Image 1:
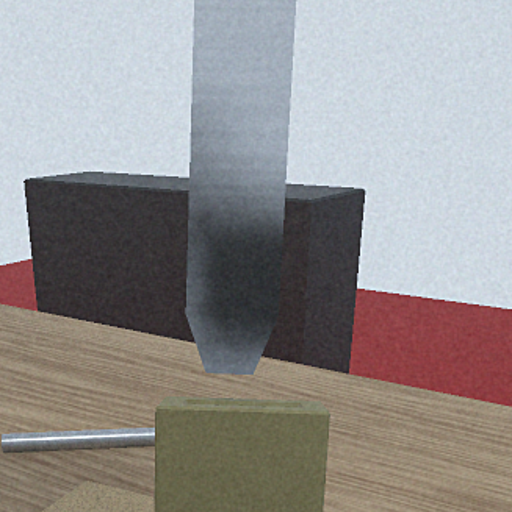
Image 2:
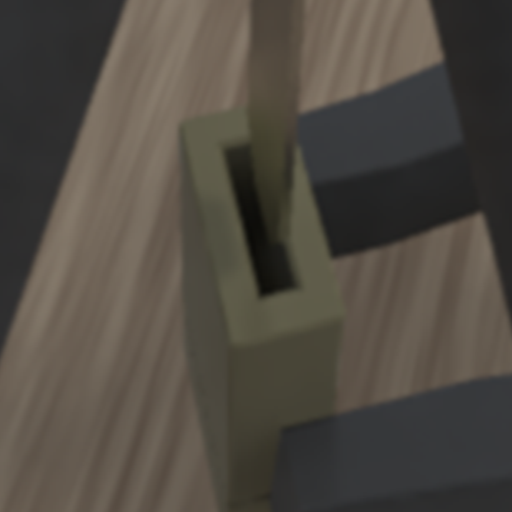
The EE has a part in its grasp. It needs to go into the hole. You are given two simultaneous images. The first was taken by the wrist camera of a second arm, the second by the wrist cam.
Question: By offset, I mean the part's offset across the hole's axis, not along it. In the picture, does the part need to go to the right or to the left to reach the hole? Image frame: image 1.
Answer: It needs to go to the right.
